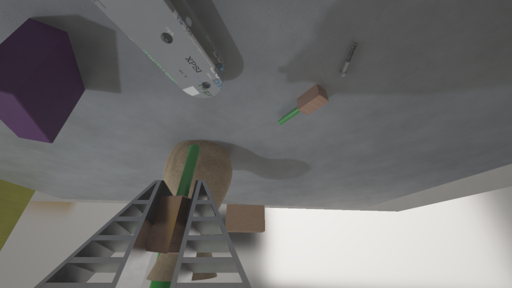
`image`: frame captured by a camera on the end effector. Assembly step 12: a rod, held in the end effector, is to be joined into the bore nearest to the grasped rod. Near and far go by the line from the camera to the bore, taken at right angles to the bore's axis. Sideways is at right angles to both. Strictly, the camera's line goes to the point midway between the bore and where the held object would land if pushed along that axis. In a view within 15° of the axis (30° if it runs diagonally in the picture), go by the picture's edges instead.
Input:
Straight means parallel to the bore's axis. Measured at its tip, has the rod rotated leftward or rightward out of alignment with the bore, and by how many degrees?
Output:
Rightward, 4°
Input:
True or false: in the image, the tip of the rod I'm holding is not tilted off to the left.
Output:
True
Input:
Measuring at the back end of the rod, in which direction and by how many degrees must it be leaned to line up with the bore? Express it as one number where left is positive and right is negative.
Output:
-4°
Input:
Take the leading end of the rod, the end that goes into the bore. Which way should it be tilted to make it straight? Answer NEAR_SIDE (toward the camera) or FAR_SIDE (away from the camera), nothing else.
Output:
FAR_SIDE
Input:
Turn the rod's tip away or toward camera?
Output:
away
